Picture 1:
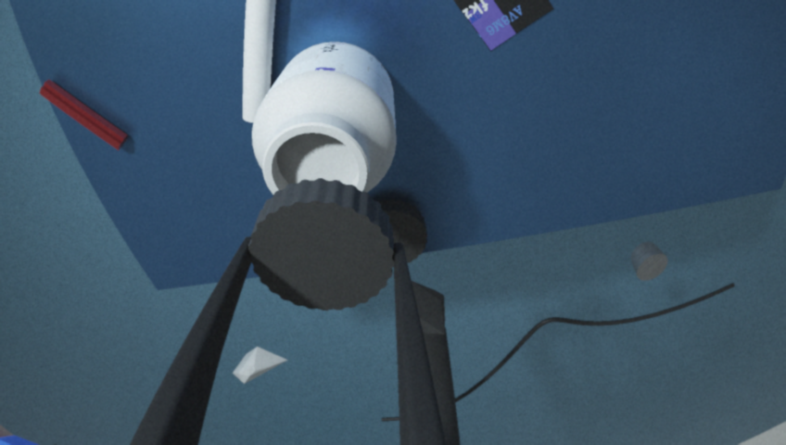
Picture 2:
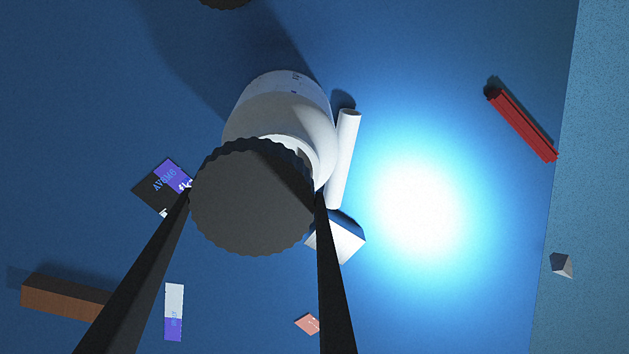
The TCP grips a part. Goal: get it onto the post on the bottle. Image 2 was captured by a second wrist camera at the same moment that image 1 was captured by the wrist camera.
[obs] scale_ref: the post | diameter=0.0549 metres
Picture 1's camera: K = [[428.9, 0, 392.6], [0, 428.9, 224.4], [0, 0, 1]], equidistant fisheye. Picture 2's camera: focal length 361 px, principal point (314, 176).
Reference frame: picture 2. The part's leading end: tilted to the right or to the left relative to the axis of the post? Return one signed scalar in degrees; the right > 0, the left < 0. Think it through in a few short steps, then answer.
Leading end at (256, 191)
10 mm back along its center line: (253, 201)
If it were straight, that would be at (253, 201)
The difference has a component of 0.0 px to the right
At about 2.03 px/mm, that's 0.0 / 2.03 = 0.0 mm
Its back end leans asin(0.0 / 10) = 0° that way
=> 0
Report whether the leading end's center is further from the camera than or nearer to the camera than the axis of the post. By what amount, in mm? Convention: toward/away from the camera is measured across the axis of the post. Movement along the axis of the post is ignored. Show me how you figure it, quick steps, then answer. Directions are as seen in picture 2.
Picture 2: leading end at (256, 191), post at (277, 173)
Picture 1: leading end at (324, 237), post at (314, 172)
Let g be the gap along the axis, d the offset away from picture 2's camera, and s the offset to the right in picture 2
s ≈ -10.2 mm
In picture 2 it looks 10.7 mm out along the axis: 0.47 g + 0.88 d + 0.04 s = 10.7
In picture 1 it looks 26.5 mm out along the axis: 0.52 g - 0.85 d + 0.09 s = 26.5
Solving: g = 39.2 mm, d = -8.3 mm
=> 8.3 mm nearer
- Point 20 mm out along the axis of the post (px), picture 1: (309, 194)
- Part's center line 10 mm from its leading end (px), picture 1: (321, 252)
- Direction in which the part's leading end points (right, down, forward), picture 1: [-0.02, -0.61, 0.79]
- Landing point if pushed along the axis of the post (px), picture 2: (263, 159)
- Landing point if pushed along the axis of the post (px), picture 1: (332, 189)
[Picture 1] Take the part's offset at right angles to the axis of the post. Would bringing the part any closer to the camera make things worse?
No
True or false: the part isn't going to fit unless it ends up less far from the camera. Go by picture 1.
True
